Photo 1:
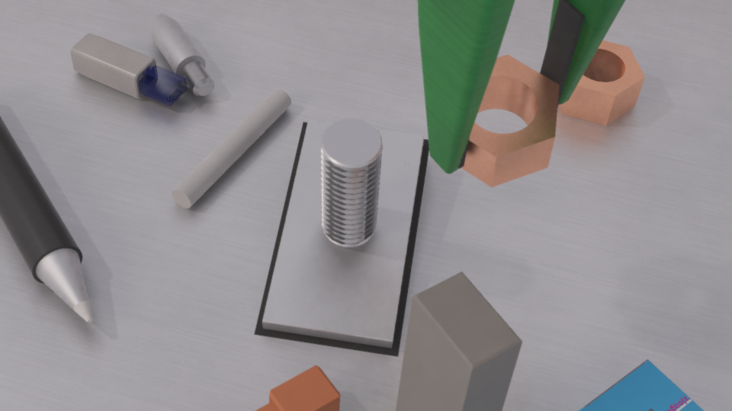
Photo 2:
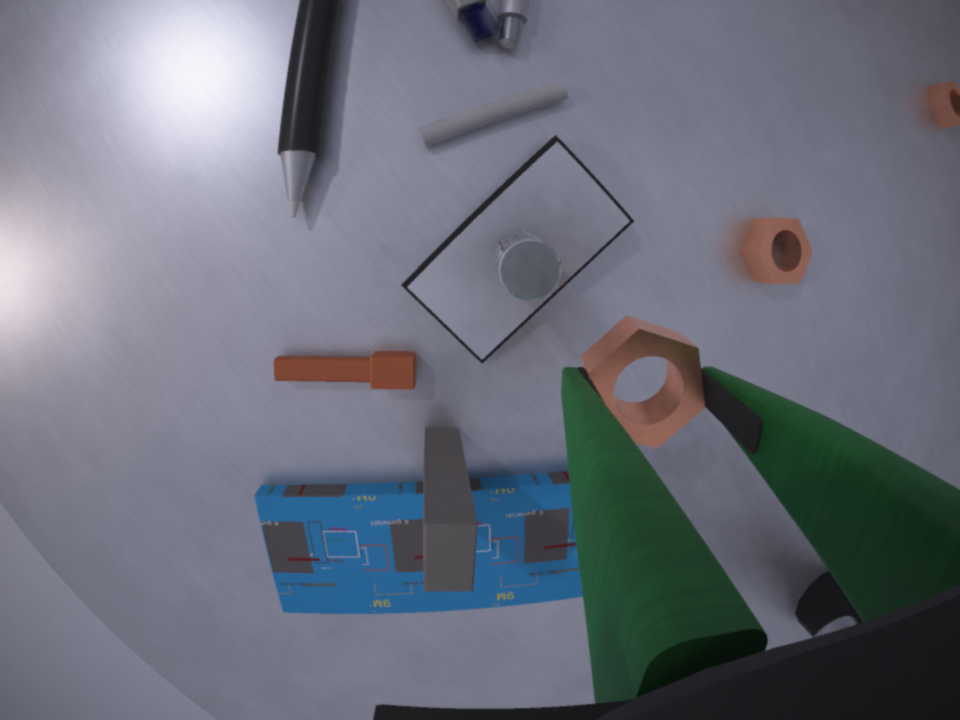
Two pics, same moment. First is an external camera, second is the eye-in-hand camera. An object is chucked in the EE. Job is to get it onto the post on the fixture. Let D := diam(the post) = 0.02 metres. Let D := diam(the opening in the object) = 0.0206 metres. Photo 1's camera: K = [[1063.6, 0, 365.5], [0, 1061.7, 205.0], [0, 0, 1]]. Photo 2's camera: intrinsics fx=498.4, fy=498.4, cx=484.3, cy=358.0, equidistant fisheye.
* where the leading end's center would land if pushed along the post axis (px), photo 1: (493, 153)
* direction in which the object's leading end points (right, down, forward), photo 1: [0.02, 0.50, 0.87]
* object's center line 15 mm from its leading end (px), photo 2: (647, 388)
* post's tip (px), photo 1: (351, 141)
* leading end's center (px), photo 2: (636, 371)
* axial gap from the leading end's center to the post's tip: 9.3 mm
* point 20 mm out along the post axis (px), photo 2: (537, 279)
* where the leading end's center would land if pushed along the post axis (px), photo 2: (628, 362)
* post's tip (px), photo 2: (530, 270)
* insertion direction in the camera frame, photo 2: [0.00, -0.30, 0.95]
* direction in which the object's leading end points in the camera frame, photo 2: [0.07, -0.30, 0.95]
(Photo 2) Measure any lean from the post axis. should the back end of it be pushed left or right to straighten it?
right
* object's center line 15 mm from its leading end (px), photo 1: (501, 108)
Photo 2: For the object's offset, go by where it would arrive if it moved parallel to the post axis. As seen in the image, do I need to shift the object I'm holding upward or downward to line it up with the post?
upward
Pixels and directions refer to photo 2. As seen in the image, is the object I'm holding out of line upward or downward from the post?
downward
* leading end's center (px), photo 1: (497, 136)
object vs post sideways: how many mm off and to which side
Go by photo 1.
44.3 mm, right
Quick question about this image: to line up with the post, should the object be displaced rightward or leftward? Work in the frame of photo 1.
It should be displaced leftward.
